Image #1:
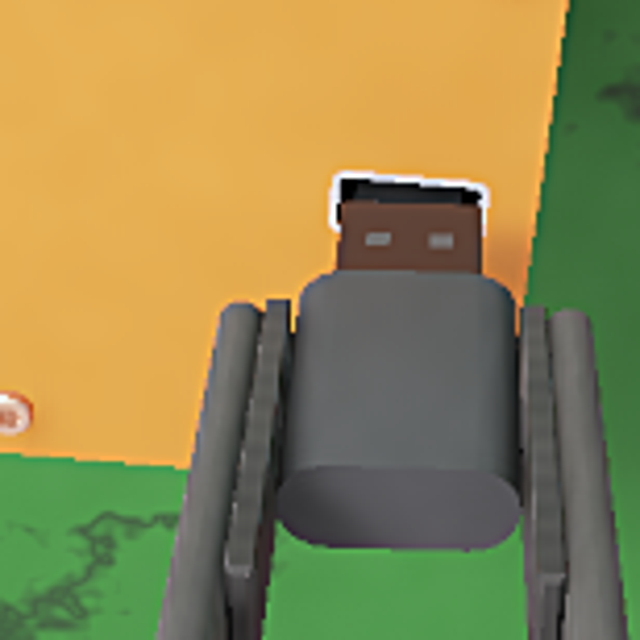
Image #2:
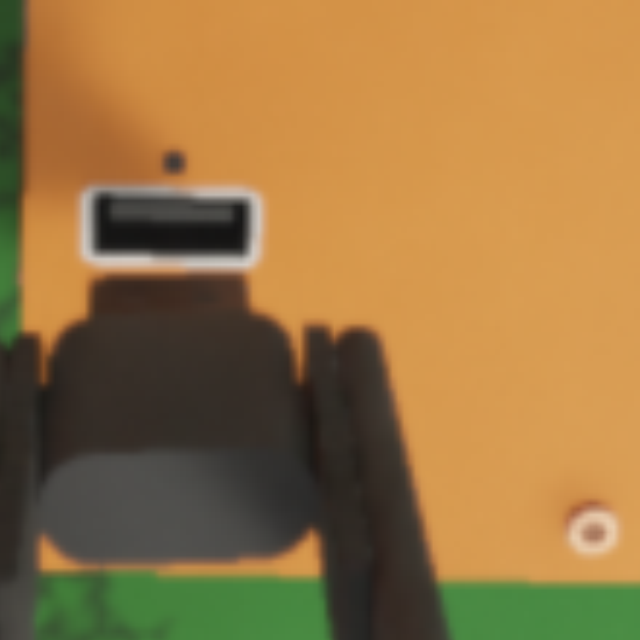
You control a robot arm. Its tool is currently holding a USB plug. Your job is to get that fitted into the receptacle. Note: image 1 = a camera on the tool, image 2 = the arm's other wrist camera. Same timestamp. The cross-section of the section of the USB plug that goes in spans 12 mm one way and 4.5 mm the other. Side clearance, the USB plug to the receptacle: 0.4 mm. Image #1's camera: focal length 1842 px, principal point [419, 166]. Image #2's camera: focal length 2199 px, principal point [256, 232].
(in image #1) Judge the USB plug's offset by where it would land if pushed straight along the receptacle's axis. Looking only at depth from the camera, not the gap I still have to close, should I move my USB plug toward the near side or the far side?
Toward the far side.
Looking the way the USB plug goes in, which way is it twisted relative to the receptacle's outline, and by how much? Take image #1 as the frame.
Counterclockwise, 4.2°
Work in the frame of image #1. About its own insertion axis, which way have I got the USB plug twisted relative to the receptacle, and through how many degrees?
Counterclockwise, through 4.2 degrees.
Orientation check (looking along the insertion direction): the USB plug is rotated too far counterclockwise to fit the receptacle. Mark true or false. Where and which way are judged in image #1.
True
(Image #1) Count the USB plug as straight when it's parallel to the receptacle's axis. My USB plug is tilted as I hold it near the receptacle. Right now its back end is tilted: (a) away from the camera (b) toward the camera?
a
